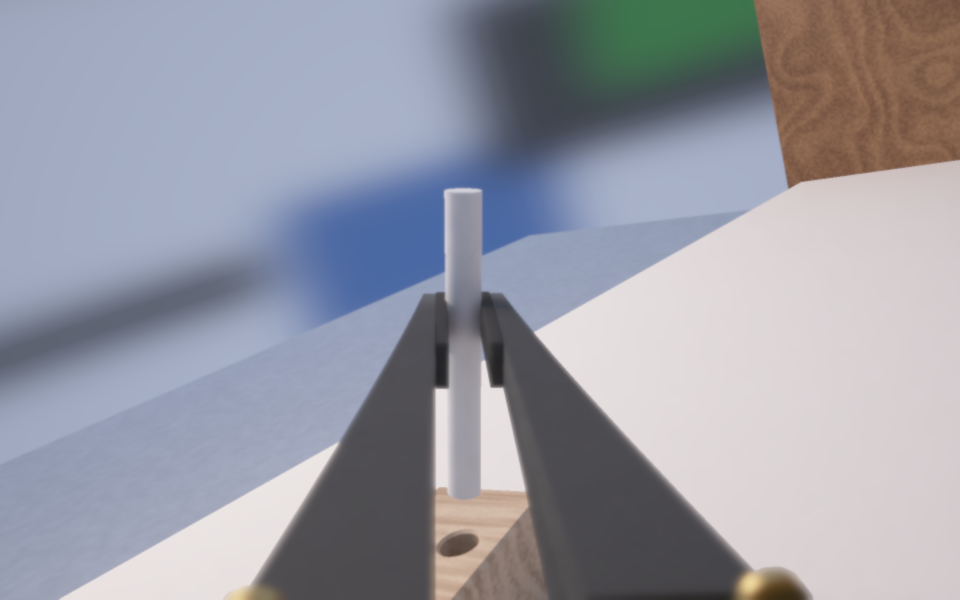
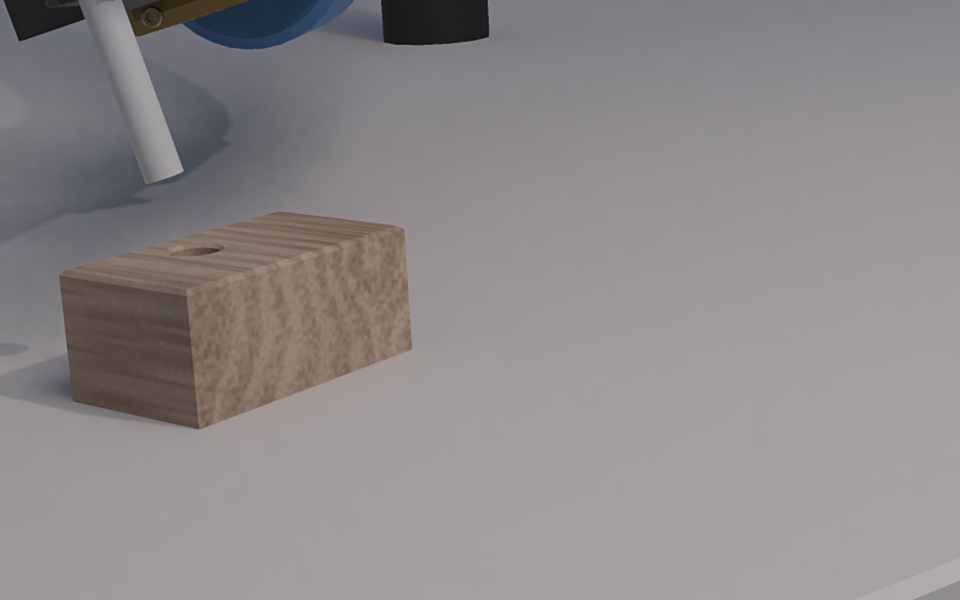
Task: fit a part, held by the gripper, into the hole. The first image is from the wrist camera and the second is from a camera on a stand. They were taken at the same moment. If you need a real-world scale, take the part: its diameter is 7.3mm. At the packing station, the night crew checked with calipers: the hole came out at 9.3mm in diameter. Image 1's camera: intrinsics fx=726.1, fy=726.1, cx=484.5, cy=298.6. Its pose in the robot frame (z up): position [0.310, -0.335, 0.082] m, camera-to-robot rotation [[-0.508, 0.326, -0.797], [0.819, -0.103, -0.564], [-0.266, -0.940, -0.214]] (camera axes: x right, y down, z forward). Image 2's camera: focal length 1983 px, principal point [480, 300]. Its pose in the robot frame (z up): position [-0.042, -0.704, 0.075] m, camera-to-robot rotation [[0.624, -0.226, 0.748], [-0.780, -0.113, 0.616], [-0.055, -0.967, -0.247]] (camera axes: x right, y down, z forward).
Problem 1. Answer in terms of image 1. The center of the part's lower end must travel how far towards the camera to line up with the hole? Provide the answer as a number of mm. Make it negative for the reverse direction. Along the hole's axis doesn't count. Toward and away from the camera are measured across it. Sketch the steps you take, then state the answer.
Image 1: bottom at [464, 491], hole at [458, 542]
Image 2: bottom at [164, 177], hole at [194, 249]
Let g be the gap along the axis, d the offset away from image 1's camera, and s the offset to the right in image 1
s ≈ 4.5 mm
In image 1 it looks 9.8 mm out along the axis: 0.87 g + 0.49 d - 0.01 s = 9.8
In image 2 it looks 13.7 mm out along the axis: 0.98 g - 0.21 d + 0.02 s = 13.7
Solving: g = 13.2 mm, d = -3.3 mm
Answer: -3.3
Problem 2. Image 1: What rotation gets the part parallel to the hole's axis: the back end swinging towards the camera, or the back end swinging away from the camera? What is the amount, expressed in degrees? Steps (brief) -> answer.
If it were straight, the part would be seen about 64° from end-on
It's seen about 60° from end-on
Its back end leans 64 - 60 = 4° towards the camera, so its bottom points away from the camera
Answer: 4 degrees away
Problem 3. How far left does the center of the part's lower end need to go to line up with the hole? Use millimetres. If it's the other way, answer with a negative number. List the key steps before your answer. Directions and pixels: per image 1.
Bottom at [464, 491], hole at [458, 542]
Gap along the axis ≈ 13.2 mm
Pushed straight in, it lands at [480, 543]
Its miss has a component of 20.4 px right
Scale that way ≈ 4.49 px/mm
Offset = 20.4 / 4.49 = 4.5 mm
Answer: 4.5
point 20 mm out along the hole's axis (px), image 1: [433, 464]
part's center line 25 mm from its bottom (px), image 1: [463, 384]
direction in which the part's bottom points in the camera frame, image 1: [0.00, 0.97, 0.25]
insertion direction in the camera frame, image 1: [0.27, 0.94, 0.21]
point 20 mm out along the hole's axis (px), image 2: [184, 142]
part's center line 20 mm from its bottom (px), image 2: [126, 73]
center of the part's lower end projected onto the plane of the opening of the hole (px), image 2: [171, 247]
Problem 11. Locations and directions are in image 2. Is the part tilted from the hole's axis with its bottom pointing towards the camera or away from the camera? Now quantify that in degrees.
6 degrees towards
